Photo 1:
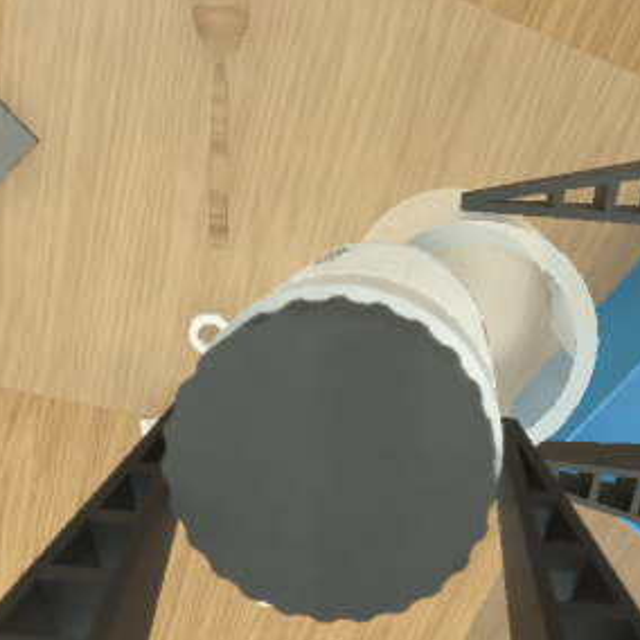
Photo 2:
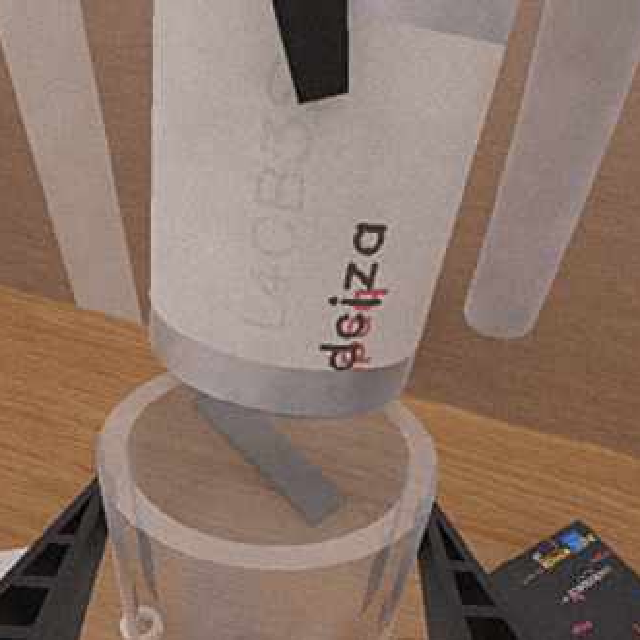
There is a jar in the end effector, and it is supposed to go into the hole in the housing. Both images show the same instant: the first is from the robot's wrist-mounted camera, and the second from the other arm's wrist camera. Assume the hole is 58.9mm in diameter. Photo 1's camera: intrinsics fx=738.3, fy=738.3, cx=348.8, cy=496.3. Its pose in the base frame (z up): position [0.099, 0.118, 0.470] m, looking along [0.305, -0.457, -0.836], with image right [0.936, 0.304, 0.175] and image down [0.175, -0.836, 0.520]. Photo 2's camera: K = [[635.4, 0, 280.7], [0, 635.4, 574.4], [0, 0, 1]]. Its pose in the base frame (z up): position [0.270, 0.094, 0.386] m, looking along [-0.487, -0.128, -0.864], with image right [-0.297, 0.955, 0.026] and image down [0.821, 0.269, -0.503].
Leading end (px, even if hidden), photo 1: [378, 353]
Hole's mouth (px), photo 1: [467, 355]
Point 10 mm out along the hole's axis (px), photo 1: [471, 367]
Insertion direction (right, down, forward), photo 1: [0.03, -0.49, 0.87]
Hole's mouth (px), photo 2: [270, 445]
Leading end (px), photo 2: [280, 360]
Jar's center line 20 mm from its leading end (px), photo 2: [294, 267]
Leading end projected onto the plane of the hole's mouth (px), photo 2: [278, 381]
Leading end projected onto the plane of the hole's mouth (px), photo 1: [378, 347]
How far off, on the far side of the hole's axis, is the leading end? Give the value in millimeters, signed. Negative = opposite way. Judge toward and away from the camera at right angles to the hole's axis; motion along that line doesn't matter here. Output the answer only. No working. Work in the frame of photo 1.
-8
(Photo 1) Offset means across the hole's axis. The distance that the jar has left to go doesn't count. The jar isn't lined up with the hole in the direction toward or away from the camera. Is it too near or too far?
Too near
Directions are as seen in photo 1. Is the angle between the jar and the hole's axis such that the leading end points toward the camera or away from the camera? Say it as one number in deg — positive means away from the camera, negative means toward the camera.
6
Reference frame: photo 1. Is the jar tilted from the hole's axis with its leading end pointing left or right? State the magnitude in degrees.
5° right
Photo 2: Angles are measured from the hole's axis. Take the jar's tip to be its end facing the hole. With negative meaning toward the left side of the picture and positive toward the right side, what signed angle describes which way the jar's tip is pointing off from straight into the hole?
-4°
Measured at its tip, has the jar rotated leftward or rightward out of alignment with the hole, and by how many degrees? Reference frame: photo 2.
Leftward, 4°
